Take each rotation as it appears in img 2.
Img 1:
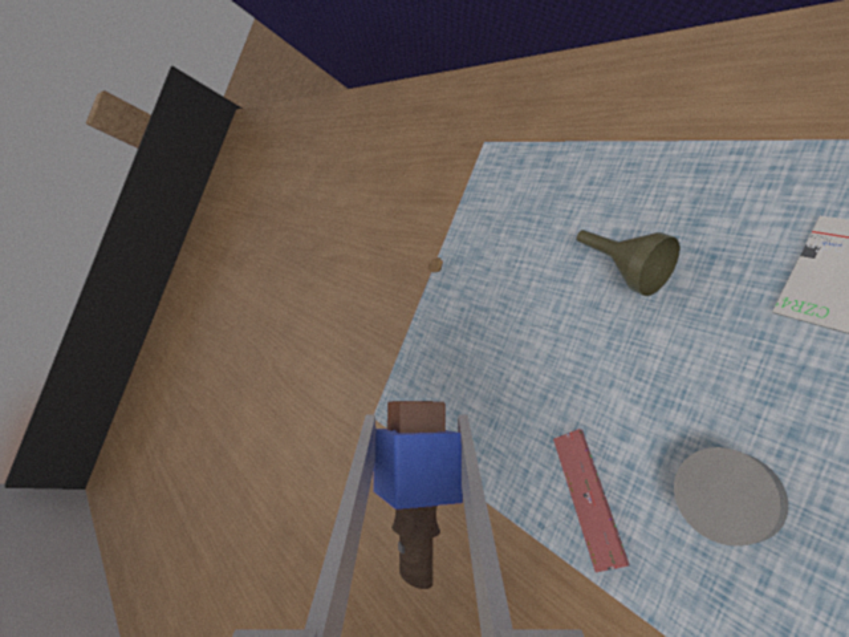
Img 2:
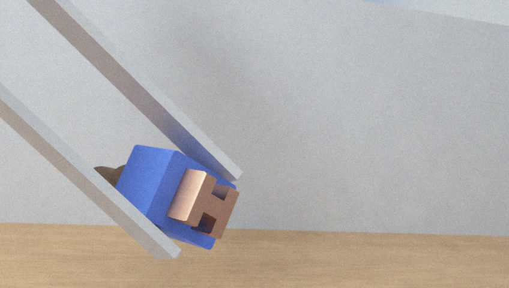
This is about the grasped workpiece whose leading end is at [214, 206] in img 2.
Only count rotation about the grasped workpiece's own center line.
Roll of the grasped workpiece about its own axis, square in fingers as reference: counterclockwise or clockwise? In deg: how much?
Counterclockwise, 20°
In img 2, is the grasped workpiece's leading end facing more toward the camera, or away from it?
Toward
